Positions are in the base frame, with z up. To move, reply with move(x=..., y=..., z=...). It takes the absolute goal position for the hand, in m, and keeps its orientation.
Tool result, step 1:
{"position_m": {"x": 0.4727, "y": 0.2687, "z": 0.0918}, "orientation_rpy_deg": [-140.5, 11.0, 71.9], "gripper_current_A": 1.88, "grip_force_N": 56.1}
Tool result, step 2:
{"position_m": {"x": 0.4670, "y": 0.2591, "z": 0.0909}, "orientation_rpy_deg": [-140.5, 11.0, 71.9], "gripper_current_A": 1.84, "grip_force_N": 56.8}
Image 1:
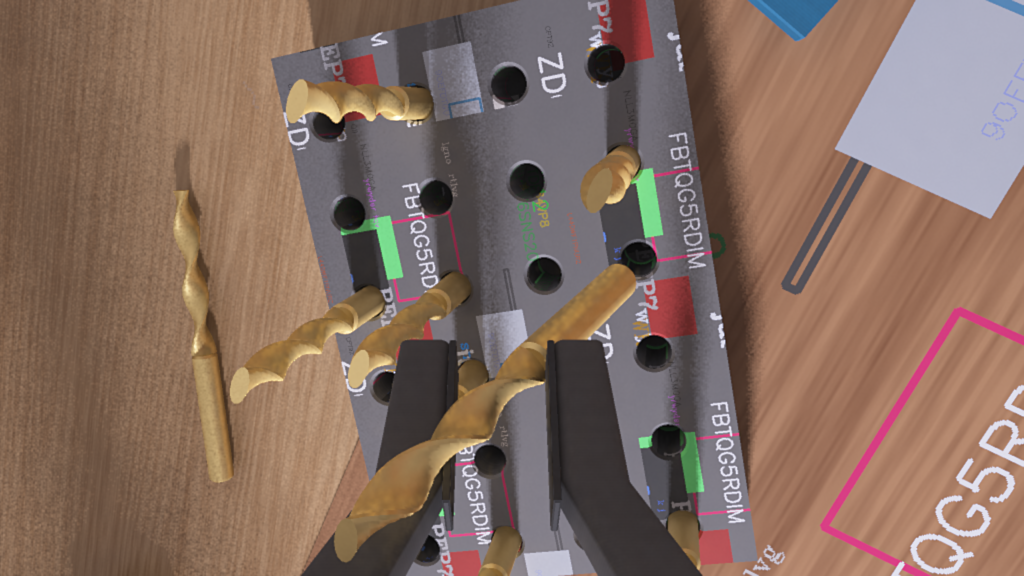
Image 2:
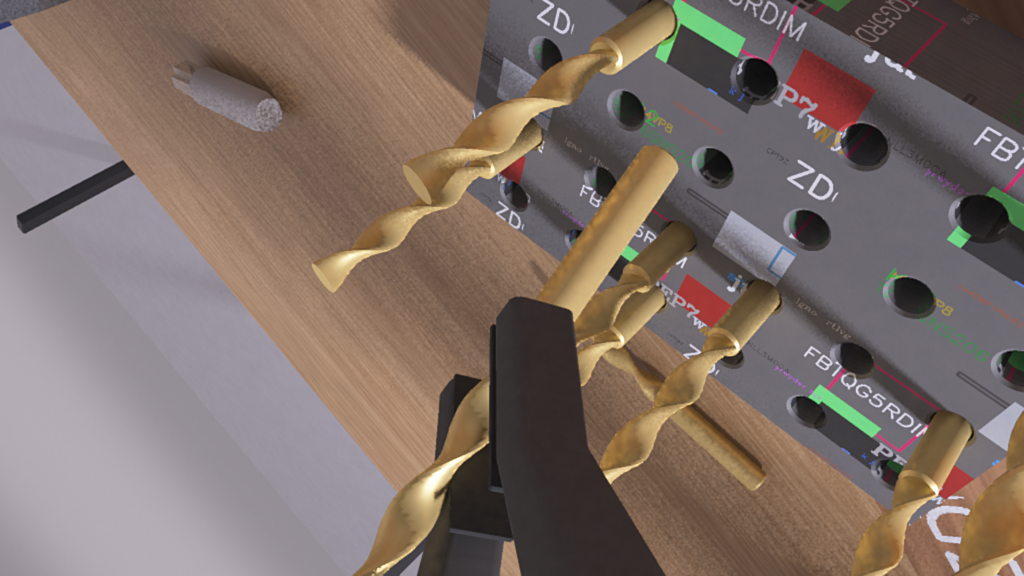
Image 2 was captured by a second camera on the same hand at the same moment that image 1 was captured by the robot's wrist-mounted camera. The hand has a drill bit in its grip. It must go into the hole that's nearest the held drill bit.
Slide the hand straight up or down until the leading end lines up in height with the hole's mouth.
move(x=0.4670, y=0.2591, z=0.0640)
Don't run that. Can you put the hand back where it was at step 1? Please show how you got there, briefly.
Now at {"x": 0.4670, "y": 0.2591, "z": 0.0909}
Move by {"x": 0.0057, "y": 0.0096, "z": 0.0009}
x: 0.4670 + 0.0057 = 0.4727
y: 0.2591 + 0.0096 = 0.2687
z: 0.0909 + 0.0009 = 0.0918
=> move(x=0.4727, y=0.2687, z=0.0918)
